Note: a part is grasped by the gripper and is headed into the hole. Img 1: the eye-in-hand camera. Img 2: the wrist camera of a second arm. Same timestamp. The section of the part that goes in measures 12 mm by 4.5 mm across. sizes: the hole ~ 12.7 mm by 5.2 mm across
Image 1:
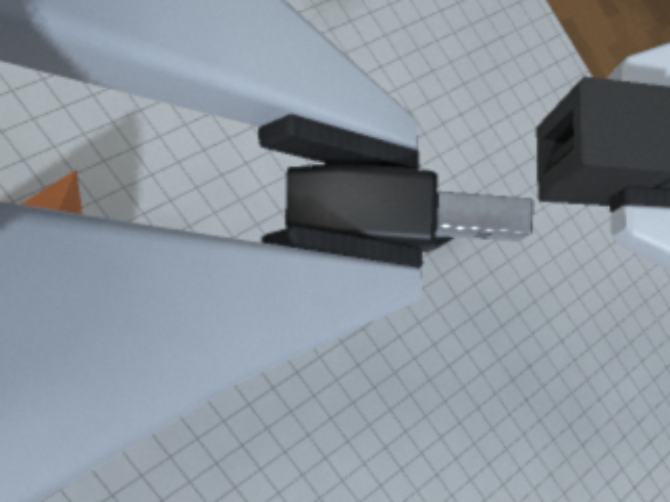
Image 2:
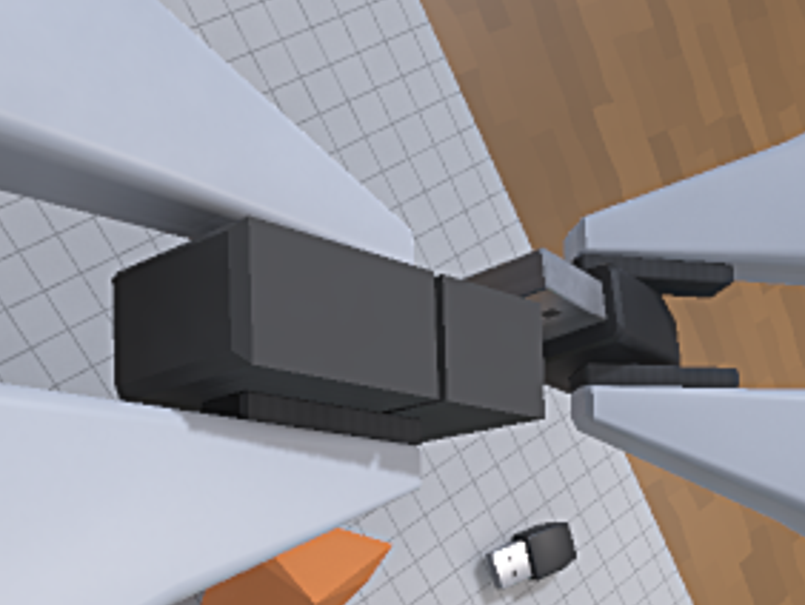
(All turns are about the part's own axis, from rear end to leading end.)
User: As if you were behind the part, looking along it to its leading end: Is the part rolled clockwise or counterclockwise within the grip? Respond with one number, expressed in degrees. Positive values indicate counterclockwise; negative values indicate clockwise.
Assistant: -7
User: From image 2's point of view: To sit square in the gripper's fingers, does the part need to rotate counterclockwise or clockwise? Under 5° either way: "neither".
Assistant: Clockwise
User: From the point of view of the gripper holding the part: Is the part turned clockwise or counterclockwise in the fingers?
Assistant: Clockwise
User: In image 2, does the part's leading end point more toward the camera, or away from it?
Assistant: Toward
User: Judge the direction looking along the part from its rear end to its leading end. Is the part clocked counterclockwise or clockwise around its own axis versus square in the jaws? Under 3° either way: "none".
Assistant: Clockwise
